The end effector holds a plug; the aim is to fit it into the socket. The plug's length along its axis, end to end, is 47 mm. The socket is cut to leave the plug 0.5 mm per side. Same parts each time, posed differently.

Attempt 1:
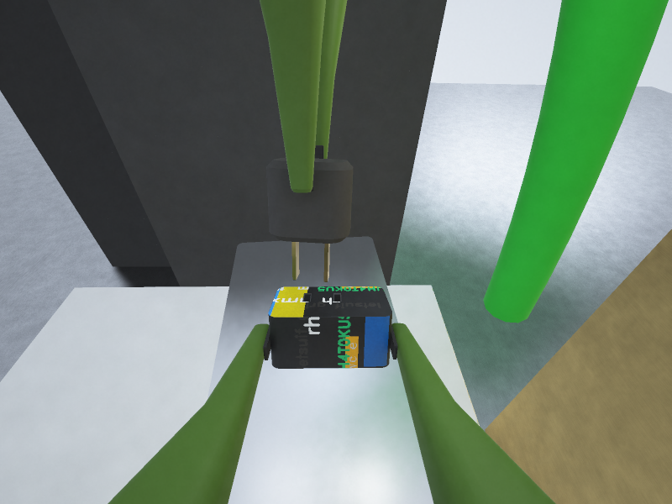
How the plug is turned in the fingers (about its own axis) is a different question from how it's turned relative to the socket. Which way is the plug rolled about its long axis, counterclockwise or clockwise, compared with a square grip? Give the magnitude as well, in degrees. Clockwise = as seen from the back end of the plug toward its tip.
0 degrees
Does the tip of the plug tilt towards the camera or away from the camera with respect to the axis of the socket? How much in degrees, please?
away, 3 degrees
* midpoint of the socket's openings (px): (322, 297)
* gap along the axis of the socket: 0.85 cm

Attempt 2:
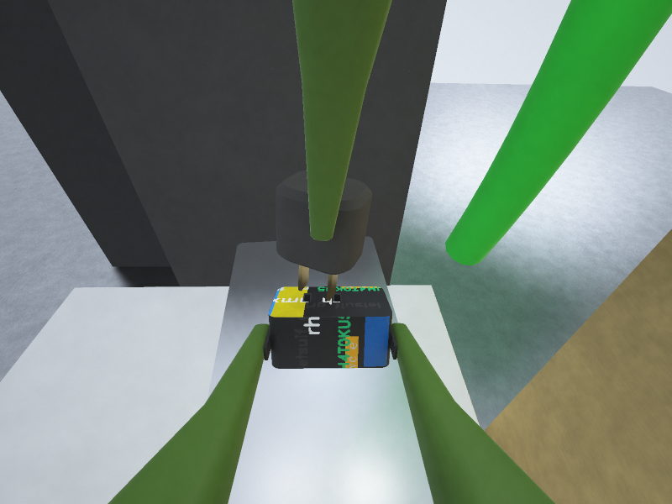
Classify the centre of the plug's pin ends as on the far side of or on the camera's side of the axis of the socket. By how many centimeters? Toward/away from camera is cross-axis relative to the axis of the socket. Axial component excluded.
camera's side, 0.09 cm
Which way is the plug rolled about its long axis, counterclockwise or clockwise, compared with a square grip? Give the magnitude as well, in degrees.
clockwise, 23 degrees
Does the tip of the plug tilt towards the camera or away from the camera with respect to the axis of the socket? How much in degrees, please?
away, 16 degrees
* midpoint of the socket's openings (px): (322, 297)
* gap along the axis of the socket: 0.30 cm

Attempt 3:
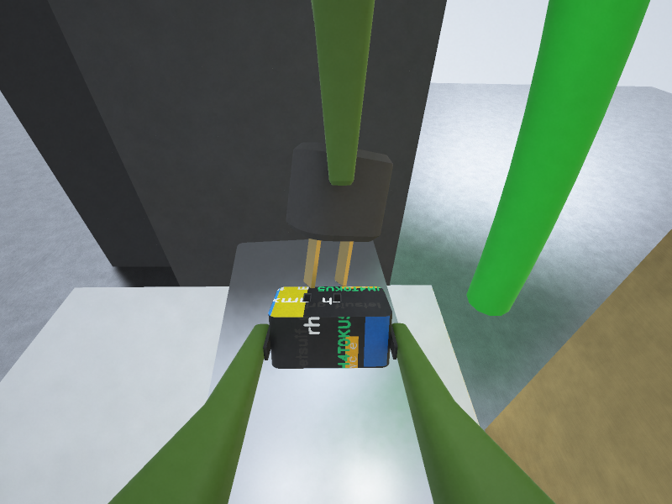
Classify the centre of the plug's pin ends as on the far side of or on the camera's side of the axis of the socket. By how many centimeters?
camera's side, 1.57 cm
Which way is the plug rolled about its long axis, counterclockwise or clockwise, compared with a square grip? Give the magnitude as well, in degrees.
counterclockwise, 28 degrees
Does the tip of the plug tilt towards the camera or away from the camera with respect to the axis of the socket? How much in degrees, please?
towards, 2 degrees
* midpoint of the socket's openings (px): (322, 297)
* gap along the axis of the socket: 1.25 cm

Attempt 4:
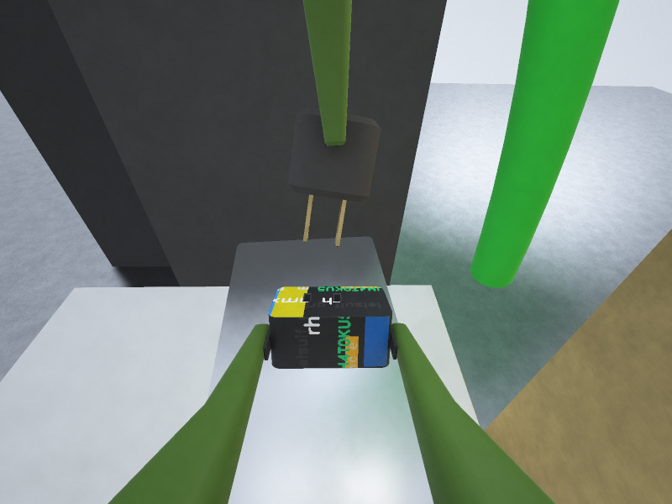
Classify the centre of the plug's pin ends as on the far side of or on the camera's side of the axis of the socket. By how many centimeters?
far side, 0.02 cm
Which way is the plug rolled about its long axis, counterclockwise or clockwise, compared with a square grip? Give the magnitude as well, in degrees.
counterclockwise, 1 degree
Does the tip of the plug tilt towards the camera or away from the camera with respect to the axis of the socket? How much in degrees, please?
towards, 4 degrees
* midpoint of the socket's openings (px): (322, 297)
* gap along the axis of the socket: 2.36 cm

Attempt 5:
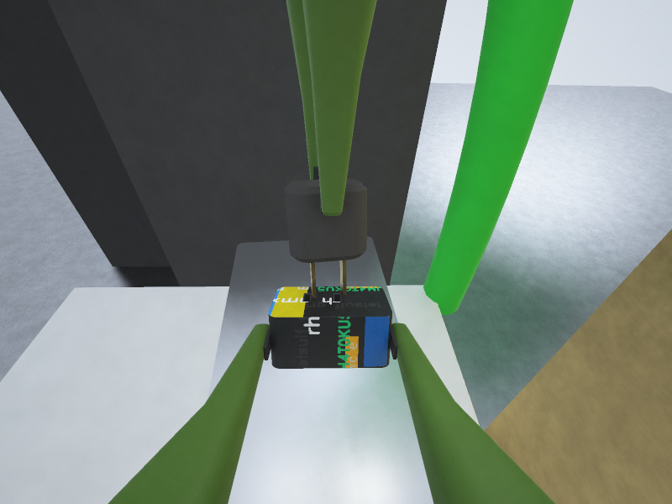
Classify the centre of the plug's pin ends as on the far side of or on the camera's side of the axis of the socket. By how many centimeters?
far side, 0.20 cm
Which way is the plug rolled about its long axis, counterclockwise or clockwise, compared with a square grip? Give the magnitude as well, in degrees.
0 degrees
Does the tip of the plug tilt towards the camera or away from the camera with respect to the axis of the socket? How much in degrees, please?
away, 2 degrees
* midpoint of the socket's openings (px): (322, 297)
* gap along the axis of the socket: 0.05 cm

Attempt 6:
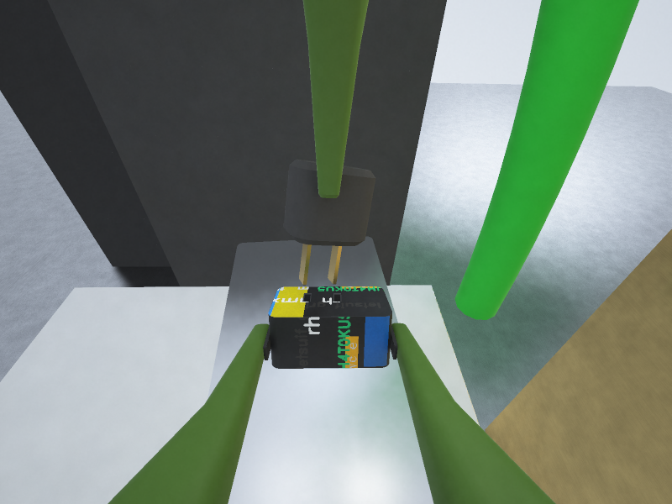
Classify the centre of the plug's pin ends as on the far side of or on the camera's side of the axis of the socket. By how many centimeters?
camera's side, 0.05 cm
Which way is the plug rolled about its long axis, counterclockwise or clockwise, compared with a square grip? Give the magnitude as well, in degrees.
counterclockwise, 20 degrees
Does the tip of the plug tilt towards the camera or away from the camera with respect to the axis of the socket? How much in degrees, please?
0 degrees
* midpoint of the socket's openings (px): (322, 297)
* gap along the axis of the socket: 0.72 cm

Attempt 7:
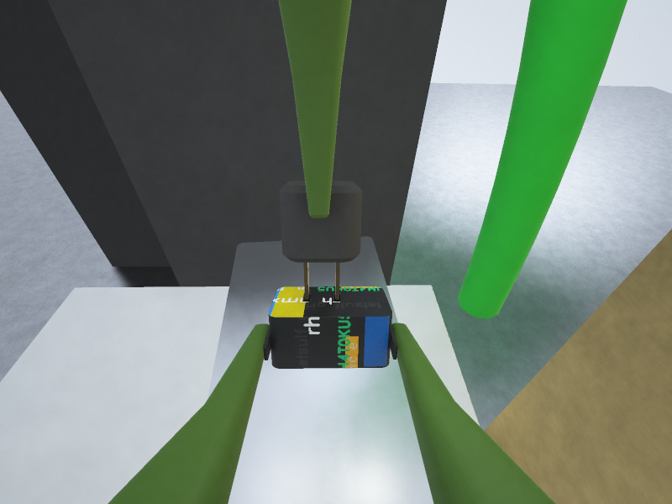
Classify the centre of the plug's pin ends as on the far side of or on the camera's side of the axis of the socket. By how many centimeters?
0.00 cm
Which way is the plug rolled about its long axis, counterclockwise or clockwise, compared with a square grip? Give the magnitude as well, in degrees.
0 degrees
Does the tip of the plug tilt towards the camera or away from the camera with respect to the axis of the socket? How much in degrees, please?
0 degrees
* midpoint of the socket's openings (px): (322, 297)
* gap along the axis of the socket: 0.01 cm
